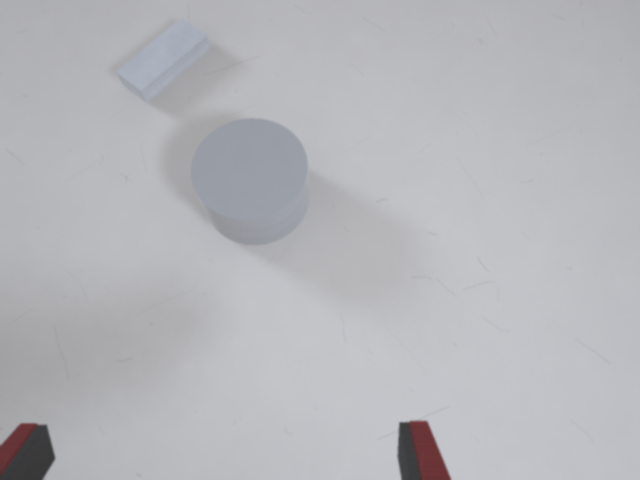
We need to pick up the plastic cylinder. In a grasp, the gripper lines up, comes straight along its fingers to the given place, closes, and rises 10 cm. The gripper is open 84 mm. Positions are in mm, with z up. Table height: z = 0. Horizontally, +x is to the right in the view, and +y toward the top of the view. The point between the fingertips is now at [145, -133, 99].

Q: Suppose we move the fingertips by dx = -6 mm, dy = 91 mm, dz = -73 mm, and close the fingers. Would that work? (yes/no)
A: no

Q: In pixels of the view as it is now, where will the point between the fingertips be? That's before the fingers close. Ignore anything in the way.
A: [254, 225]

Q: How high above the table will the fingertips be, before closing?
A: 25 mm
